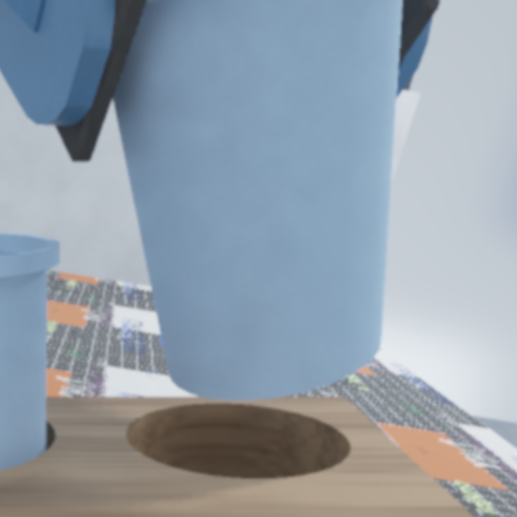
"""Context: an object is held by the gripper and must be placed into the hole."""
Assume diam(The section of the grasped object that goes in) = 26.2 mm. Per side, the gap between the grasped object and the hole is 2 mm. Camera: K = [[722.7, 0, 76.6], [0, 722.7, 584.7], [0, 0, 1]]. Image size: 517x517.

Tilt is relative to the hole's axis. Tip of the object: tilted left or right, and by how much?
Right by 11°
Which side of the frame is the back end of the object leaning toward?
Left
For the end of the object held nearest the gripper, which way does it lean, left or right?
left
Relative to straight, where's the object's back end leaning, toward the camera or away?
It's leaning toward the camera.
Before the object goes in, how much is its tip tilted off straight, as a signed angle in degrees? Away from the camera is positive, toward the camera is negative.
+10°
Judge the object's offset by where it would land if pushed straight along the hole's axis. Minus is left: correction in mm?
-3.1 mm
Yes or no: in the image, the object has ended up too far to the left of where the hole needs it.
No
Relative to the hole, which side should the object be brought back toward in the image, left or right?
Left
